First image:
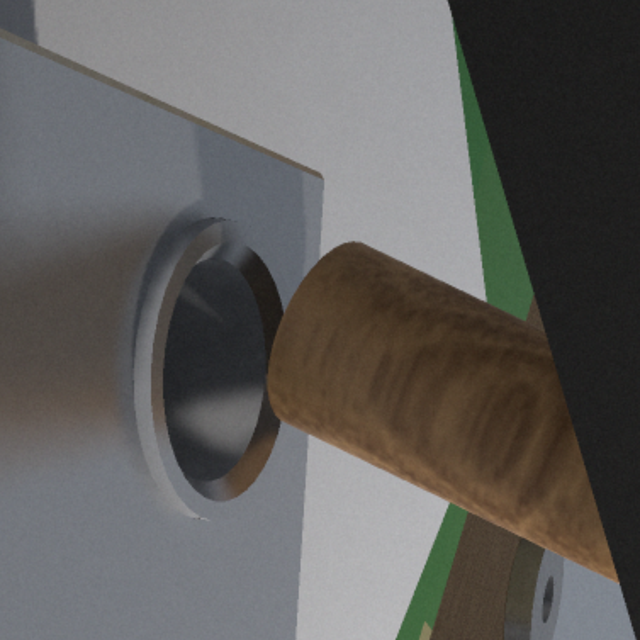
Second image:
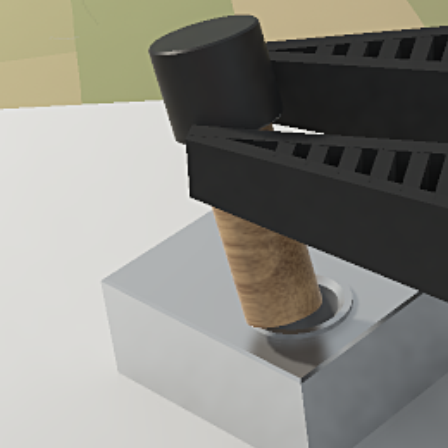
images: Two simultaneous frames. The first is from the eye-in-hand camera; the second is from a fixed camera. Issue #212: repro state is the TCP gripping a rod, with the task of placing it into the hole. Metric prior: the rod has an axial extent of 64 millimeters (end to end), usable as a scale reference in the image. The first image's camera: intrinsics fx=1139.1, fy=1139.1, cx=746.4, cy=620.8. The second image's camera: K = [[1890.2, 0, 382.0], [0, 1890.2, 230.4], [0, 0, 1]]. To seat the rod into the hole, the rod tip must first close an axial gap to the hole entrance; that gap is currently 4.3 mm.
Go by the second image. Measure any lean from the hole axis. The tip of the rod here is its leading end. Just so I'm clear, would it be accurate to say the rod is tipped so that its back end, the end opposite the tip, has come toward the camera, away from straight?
No

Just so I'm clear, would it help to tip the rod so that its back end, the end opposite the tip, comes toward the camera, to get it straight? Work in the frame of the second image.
Yes

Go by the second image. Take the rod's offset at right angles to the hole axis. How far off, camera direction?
8.6 mm too close to the camera.

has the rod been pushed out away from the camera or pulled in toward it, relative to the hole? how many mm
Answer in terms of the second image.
pulled in toward the camera, 8.6 mm

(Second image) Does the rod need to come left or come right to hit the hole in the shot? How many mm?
Right, 3.3 mm

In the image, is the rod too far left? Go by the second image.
Yes

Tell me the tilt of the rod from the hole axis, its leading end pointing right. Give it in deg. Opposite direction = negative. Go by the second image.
9

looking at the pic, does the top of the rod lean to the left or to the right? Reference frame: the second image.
left
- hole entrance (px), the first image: (232, 374)
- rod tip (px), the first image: (327, 335)
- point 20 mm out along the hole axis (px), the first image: (471, 409)
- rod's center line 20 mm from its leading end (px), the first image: (529, 432)
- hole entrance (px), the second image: (298, 301)
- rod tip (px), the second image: (284, 310)
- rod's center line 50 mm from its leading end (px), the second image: (221, 94)
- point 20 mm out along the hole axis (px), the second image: (289, 226)
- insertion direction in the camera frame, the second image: [0.07, 0.83, 0.56]
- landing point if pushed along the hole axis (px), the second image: (286, 325)
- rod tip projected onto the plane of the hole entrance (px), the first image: (279, 328)
